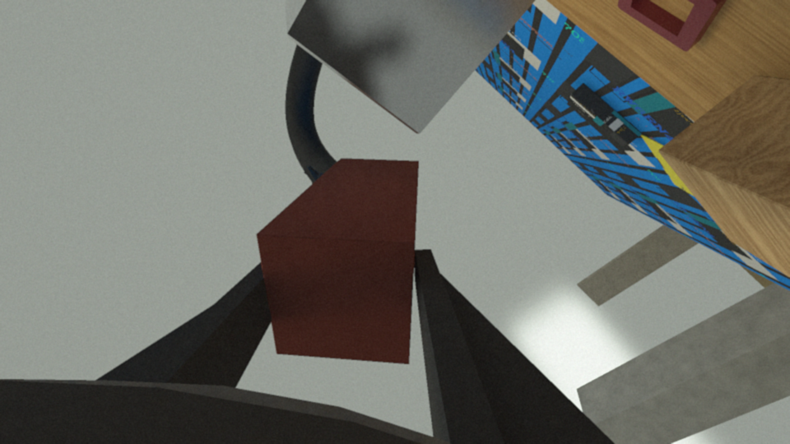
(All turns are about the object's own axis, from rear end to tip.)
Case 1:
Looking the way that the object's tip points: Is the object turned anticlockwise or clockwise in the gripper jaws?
Clockwise
